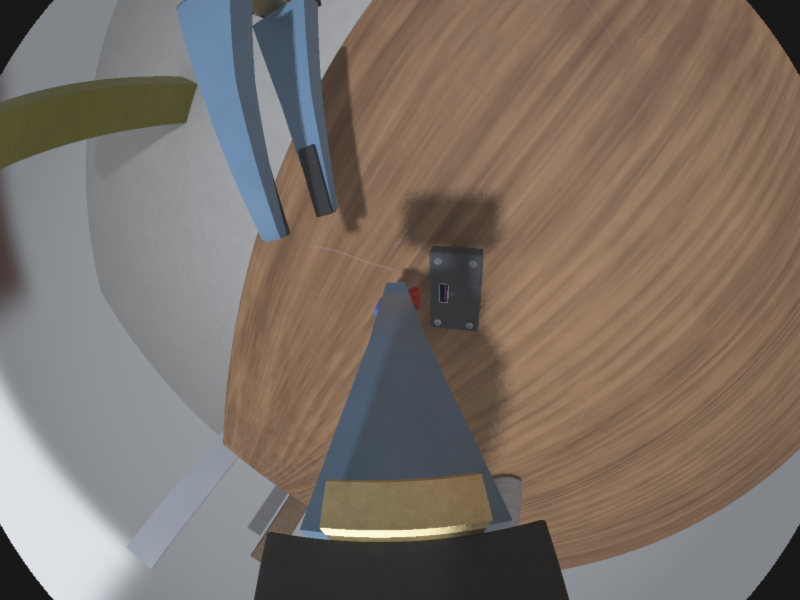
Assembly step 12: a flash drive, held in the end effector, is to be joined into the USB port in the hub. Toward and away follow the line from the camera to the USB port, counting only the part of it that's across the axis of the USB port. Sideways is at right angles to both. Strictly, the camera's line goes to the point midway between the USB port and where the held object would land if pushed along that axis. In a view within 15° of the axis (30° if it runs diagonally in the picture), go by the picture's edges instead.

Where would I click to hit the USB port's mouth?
(443, 293)
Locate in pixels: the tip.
(416, 297)
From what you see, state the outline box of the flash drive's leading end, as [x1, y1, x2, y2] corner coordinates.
[413, 286, 420, 307]
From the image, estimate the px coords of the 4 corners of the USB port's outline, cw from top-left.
(439, 283), (447, 284), (447, 302), (439, 301)
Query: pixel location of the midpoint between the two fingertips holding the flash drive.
(396, 309)
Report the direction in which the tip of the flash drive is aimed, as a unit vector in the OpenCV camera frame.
[0.61, -0.37, 0.70]
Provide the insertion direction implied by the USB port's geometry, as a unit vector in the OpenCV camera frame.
[0.31, -0.45, 0.83]
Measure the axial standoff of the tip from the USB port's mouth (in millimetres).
22.7 mm
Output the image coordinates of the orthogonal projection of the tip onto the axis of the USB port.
(436, 310)
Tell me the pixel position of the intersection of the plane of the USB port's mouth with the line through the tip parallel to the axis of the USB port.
(426, 280)
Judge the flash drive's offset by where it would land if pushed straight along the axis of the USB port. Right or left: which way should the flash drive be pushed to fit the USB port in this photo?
It should be pushed to the right.
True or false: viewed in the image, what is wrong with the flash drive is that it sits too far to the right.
False
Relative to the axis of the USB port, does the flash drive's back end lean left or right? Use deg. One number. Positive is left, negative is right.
18
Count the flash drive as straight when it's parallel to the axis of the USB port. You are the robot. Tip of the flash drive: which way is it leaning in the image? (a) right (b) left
a
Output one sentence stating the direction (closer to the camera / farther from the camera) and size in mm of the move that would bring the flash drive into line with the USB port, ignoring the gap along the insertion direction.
Move it 2.3 mm farther from the camera.
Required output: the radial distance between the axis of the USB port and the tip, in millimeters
13.5 mm
